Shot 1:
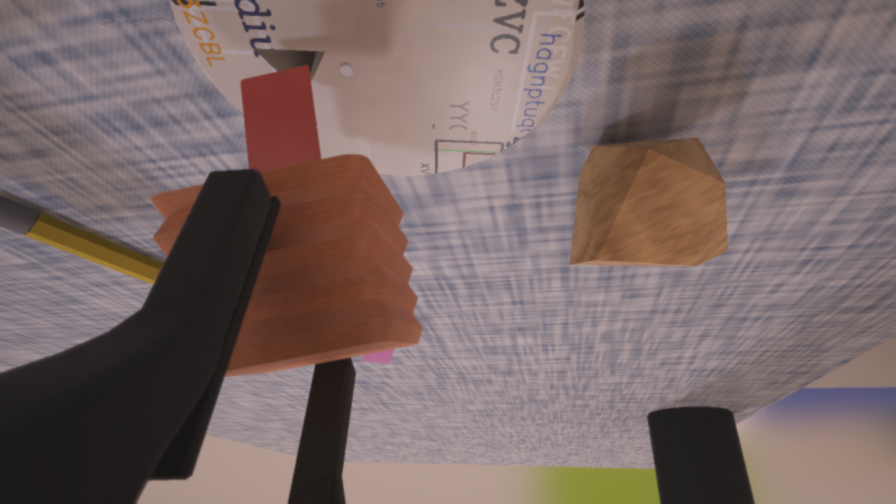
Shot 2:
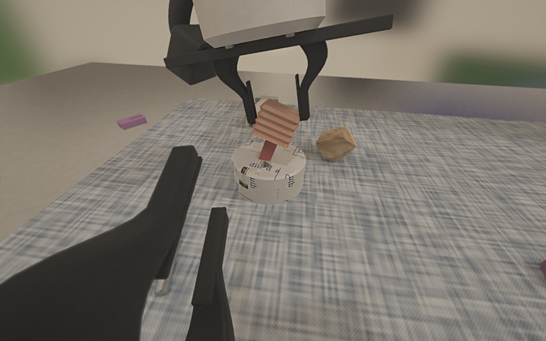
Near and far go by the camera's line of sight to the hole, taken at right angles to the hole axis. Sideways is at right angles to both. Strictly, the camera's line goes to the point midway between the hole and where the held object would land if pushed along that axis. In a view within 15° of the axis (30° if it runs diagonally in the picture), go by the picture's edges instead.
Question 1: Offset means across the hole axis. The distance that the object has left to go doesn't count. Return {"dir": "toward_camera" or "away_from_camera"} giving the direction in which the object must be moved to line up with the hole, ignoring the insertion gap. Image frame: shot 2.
{"dir": "toward_camera"}
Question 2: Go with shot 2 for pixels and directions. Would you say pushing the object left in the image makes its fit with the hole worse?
Yes
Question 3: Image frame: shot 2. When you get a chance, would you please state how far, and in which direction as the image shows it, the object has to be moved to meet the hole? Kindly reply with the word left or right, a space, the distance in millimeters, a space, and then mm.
right 1.9 mm
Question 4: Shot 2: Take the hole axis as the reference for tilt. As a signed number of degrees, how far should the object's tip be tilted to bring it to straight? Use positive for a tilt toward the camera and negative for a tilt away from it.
-6°
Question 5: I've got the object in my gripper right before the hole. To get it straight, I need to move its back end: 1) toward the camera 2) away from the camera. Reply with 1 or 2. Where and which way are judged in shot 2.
1
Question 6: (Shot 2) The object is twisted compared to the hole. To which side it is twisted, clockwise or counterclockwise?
Counterclockwise
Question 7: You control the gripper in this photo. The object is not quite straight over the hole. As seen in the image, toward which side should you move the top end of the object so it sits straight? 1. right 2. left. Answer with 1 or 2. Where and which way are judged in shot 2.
2
